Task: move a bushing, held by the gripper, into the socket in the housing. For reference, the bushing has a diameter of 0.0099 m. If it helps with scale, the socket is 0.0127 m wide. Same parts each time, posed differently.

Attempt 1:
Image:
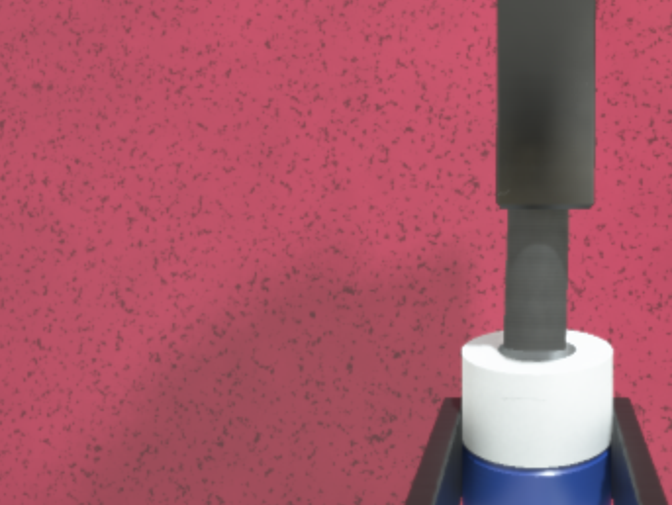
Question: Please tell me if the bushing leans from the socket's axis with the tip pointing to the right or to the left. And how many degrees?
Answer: 1° left

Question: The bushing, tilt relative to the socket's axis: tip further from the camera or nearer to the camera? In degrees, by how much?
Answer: 11° nearer

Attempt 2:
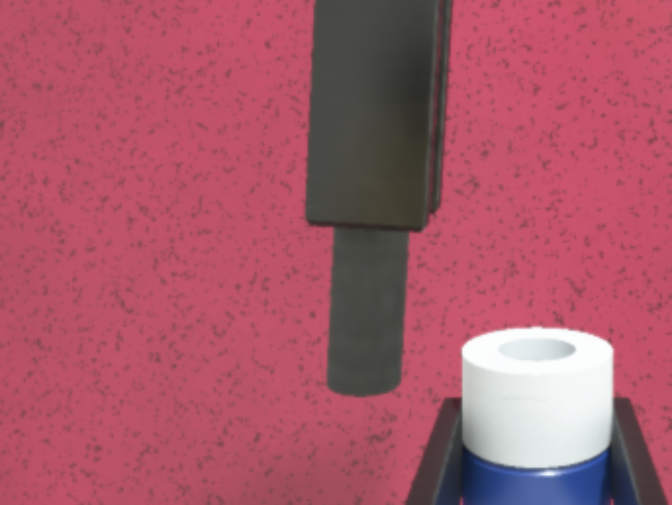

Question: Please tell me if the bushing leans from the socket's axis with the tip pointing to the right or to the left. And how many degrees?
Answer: 3° left

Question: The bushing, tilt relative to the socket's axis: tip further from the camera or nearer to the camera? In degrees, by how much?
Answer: 3° further

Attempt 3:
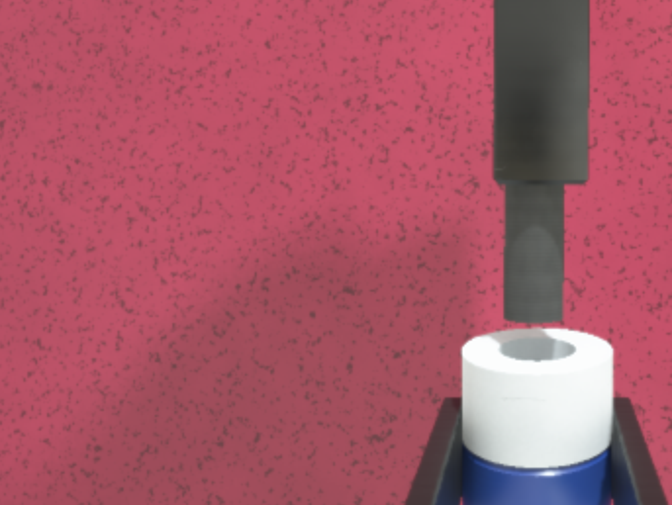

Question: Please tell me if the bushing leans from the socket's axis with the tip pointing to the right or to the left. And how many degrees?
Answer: 0°

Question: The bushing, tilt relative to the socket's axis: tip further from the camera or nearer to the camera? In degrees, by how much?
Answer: 5° nearer

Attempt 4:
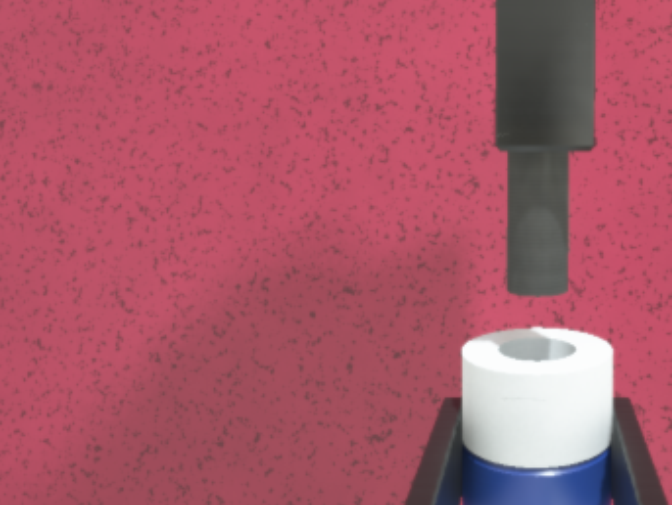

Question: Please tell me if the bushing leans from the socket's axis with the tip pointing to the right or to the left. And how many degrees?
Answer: 0°

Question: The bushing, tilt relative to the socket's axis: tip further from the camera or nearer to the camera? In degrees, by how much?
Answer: 0°

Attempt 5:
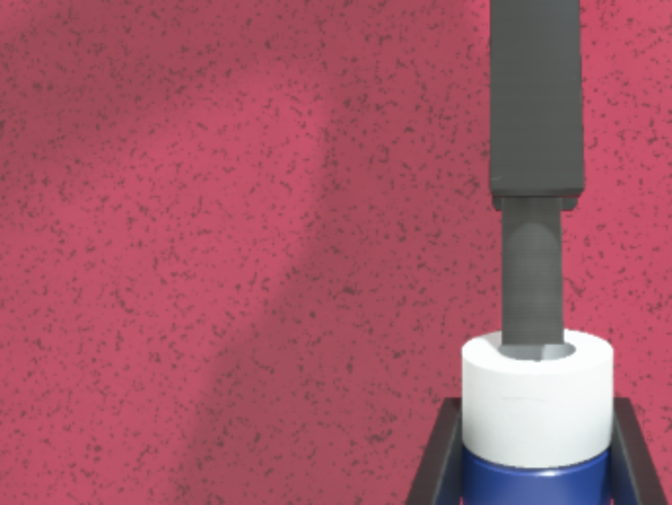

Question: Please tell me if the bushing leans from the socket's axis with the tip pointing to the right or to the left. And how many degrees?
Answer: 1° right

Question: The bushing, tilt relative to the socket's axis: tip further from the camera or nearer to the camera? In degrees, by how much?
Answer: 16° nearer

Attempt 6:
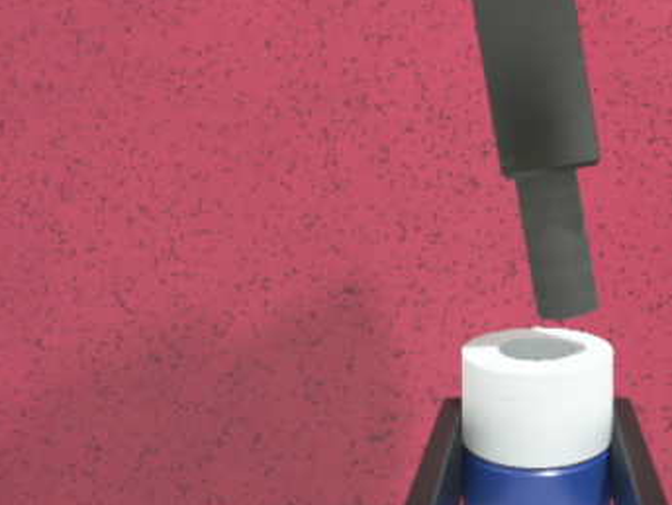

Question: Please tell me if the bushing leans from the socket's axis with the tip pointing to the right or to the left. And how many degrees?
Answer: 10° right

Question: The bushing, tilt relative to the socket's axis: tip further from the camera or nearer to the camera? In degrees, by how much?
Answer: 0°

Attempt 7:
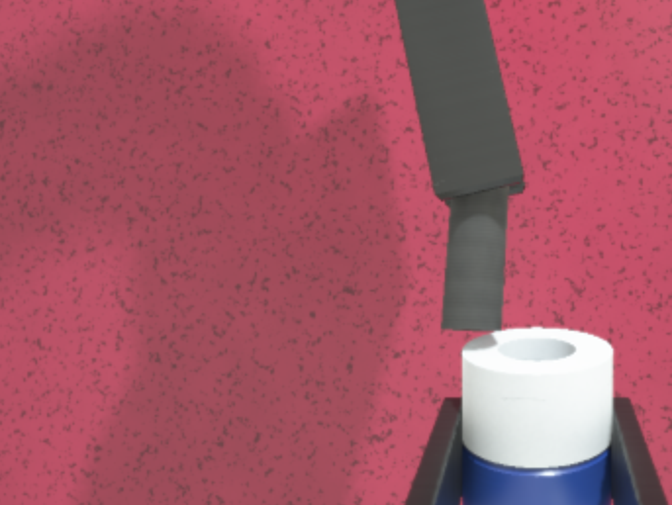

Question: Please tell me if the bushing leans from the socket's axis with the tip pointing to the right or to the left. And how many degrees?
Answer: 3° left

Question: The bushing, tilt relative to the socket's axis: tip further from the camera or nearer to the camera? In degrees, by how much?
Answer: 18° nearer

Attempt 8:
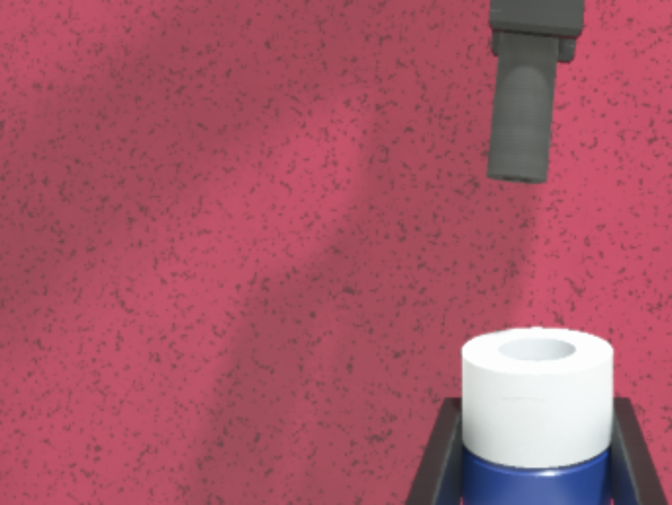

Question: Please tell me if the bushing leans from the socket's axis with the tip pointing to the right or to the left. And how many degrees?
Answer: 5° left

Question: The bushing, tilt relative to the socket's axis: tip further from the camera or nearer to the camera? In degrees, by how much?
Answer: 11° nearer
